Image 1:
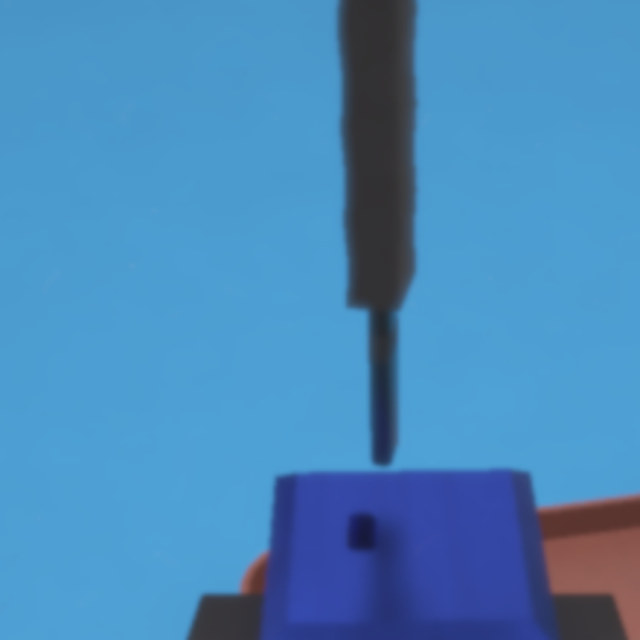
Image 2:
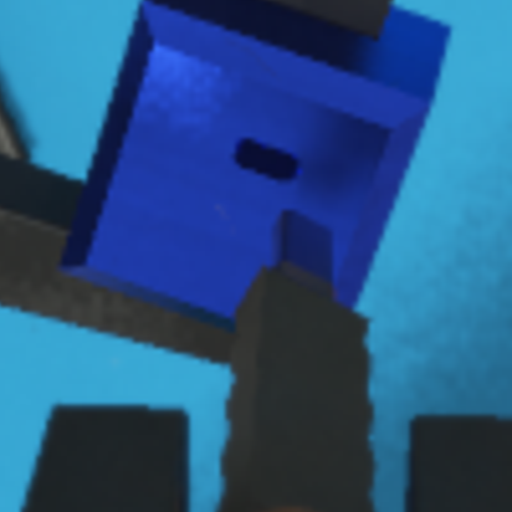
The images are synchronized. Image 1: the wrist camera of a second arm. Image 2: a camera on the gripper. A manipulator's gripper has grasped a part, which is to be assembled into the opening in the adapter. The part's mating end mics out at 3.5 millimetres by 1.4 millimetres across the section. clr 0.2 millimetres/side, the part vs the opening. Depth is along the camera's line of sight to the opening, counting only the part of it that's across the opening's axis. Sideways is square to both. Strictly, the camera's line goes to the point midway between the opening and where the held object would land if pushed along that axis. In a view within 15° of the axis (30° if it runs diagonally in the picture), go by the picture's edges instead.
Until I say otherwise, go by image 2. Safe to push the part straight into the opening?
Not yet. Tilt the part's tail end 7.2° to the left, pivoting on its tip. Roll it 10.7° anticlockwise, as seen from its tail end. Shift the part 3.6 mm to the left and 1.4 mm nearer to the camera. Then slide it straight in.
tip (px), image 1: (385, 454)
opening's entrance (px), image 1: (362, 530)
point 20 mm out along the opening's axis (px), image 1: (355, 264)
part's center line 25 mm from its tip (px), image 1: (379, 71)
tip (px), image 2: (304, 227)
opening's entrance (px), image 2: (265, 161)
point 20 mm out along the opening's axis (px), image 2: (208, 291)
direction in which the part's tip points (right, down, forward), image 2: [0.03, -0.41, 0.91]
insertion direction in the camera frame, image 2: [0.15, -0.37, 0.92]
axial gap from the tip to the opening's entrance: 3.7 mm
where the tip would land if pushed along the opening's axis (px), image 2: (312, 204)
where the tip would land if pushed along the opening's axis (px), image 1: (385, 496)
